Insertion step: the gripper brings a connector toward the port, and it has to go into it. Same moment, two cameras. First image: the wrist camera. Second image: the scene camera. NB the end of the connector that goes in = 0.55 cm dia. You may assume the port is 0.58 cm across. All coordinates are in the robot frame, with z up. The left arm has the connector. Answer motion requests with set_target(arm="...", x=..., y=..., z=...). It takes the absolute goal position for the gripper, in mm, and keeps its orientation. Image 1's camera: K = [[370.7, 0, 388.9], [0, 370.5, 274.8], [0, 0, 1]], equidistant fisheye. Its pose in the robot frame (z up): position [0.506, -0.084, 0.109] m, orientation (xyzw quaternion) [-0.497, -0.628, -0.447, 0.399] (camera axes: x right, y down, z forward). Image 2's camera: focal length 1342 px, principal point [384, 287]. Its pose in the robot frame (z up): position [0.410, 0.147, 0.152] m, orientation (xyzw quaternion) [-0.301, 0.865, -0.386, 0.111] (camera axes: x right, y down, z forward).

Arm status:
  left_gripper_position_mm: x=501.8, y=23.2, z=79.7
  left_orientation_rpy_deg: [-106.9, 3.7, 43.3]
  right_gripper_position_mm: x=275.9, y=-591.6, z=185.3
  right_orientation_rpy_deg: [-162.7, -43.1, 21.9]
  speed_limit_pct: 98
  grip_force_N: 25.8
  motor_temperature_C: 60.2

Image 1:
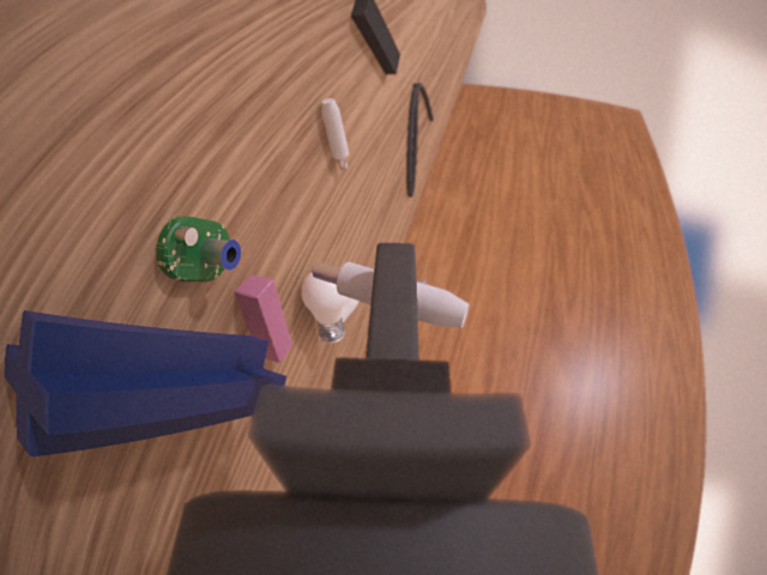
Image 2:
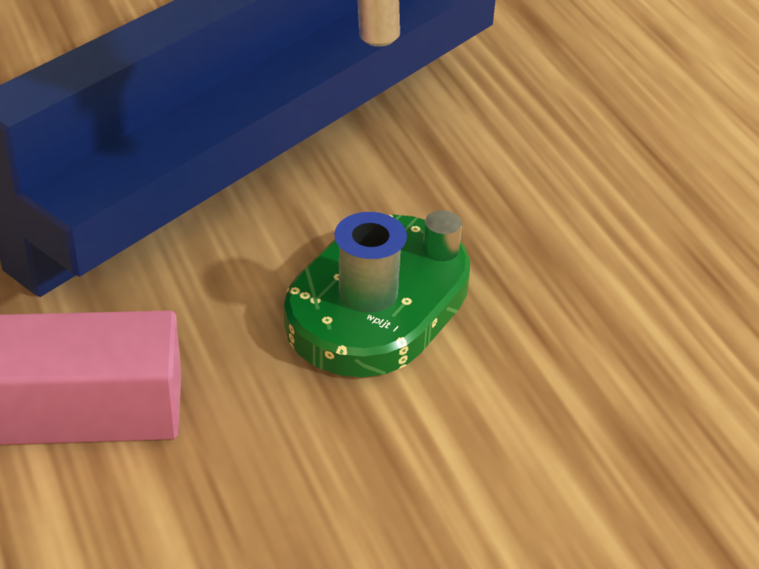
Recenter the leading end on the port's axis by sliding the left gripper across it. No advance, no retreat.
set_target(arm="left", x=502.3, y=22.8, z=79.7)
